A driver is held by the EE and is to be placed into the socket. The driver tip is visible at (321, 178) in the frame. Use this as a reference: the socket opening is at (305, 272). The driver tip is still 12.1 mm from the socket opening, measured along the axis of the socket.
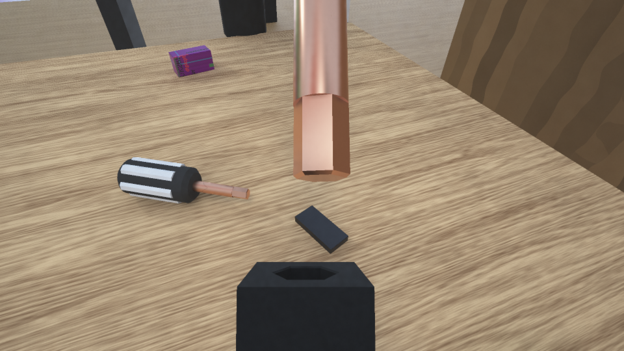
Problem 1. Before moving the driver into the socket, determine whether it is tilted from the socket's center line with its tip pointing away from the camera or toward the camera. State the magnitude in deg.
Toward, 5°

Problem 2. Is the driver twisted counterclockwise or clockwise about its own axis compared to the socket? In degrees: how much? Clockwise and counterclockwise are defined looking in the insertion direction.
Clockwise, 11°

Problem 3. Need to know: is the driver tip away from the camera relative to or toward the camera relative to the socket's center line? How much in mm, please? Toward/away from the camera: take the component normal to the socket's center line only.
Toward, 0.3 mm

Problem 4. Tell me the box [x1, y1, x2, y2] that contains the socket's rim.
[275, 266, 335, 279]

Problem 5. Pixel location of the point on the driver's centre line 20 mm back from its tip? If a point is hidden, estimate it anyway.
(320, 37)

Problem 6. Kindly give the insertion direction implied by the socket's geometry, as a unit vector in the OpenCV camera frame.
[0.00, 1.00, -0.07]

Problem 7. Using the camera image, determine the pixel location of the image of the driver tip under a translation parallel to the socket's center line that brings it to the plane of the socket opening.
(321, 272)

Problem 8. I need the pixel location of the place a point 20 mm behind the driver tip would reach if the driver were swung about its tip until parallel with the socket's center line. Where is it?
(320, 30)
